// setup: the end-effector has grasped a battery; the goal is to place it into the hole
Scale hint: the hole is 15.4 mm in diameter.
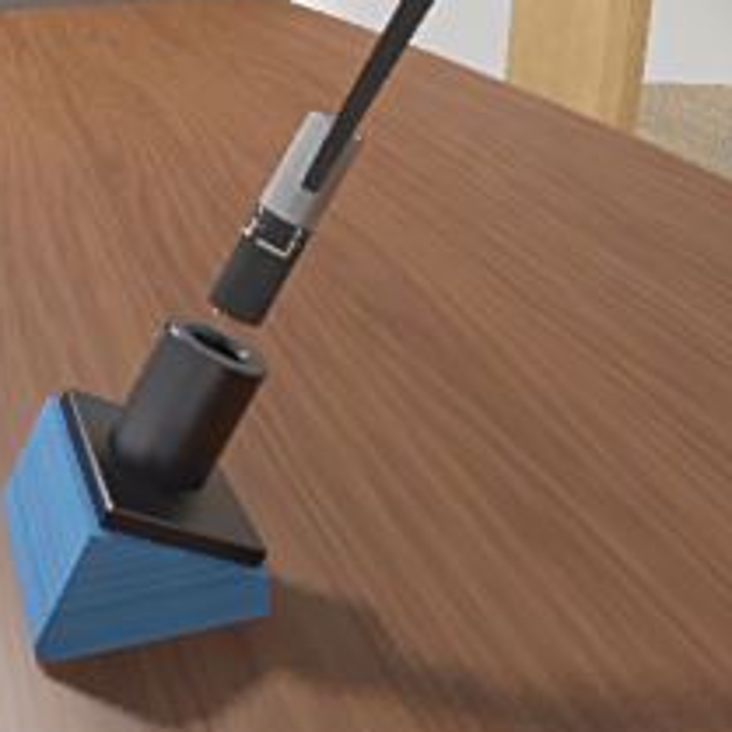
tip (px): (233, 312)
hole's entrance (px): (219, 343)
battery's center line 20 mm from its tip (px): (274, 238)
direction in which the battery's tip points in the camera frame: [-0.50, 0.84, 0.21]
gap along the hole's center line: 9.6 mm
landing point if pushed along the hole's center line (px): (214, 347)
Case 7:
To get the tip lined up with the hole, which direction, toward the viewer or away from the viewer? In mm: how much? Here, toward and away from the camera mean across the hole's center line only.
Hard to tell from this view: somewhere between 7.0 mm toward and 7.0 mm away. A closer look or another angle would help.
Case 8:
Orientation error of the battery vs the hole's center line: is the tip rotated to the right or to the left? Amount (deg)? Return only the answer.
0.0°
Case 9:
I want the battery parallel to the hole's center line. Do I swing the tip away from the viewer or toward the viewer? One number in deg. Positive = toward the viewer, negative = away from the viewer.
0.0
